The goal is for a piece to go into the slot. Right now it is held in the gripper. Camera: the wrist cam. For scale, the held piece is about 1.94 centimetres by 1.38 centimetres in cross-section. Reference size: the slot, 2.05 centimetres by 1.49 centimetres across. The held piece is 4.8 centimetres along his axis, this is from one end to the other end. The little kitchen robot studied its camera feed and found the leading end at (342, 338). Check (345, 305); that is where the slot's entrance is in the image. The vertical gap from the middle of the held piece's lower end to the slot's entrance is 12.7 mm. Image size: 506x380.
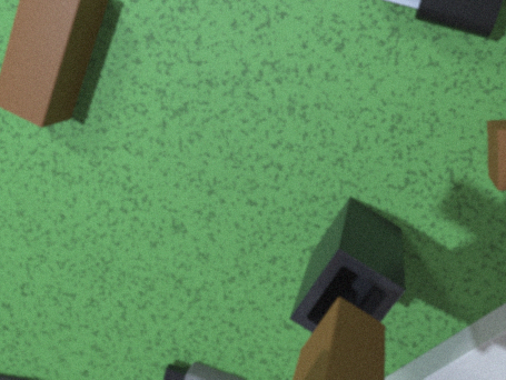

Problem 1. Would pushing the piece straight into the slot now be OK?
Yes. It's lined up and straight, so slide it straight in.

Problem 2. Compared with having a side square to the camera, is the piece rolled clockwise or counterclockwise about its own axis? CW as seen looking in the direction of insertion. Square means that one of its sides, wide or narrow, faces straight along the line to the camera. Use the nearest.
Clockwise

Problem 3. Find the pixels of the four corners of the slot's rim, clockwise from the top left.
(342, 264), (388, 293), (349, 345), (304, 317)

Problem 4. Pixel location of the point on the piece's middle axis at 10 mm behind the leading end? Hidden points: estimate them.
(337, 370)

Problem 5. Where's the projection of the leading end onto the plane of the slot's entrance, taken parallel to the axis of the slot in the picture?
(347, 305)

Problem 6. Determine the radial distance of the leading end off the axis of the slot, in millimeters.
0.4 mm
